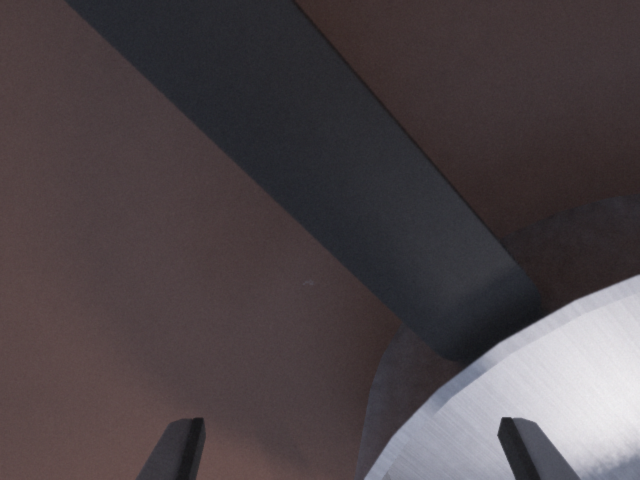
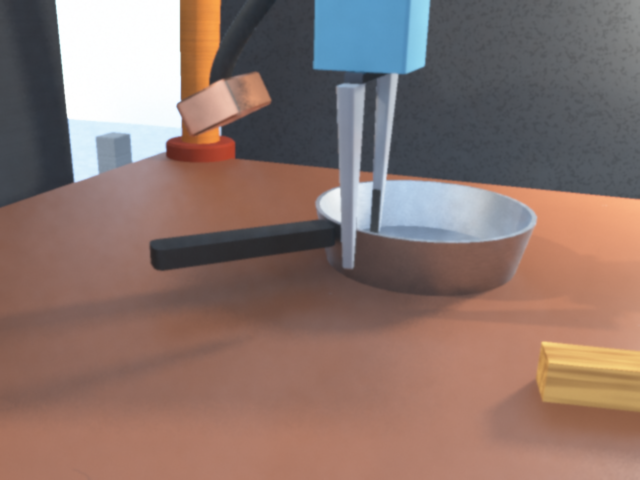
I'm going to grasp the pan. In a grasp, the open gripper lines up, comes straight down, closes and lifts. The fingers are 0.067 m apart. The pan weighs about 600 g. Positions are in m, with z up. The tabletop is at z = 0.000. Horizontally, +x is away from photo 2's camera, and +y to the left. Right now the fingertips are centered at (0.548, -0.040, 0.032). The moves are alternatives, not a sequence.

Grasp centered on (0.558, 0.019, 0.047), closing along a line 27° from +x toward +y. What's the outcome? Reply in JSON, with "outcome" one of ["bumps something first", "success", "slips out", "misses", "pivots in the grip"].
{"outcome": "misses"}

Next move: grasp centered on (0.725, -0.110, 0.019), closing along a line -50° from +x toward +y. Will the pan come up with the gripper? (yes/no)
no

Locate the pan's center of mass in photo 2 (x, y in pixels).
(411, 242)
